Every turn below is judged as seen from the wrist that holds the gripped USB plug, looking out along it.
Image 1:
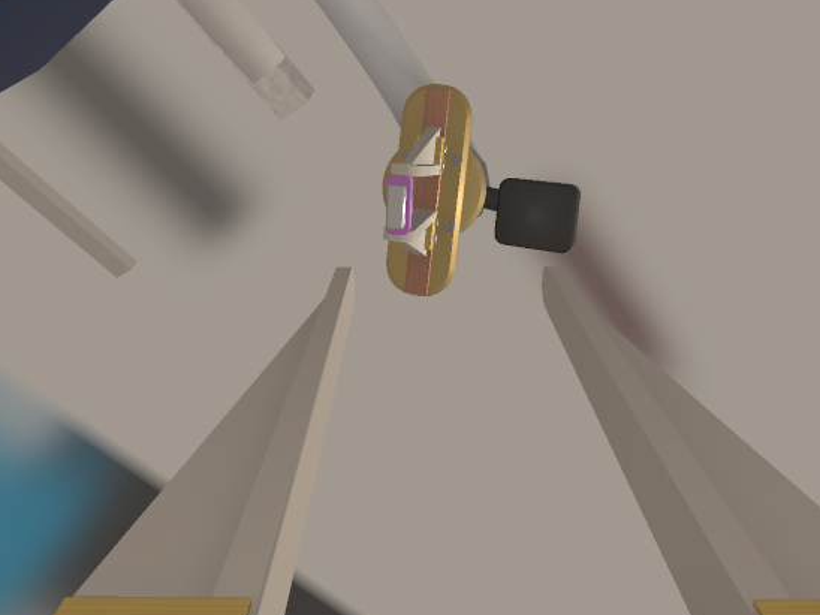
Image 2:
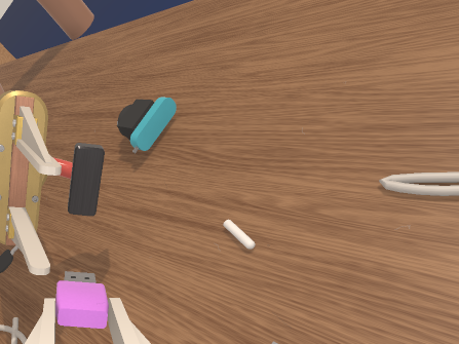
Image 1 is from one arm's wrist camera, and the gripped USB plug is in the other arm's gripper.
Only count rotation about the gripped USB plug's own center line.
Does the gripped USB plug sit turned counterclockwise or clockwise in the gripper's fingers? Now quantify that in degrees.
Clockwise, 5°
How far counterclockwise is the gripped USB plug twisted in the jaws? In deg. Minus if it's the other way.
-5
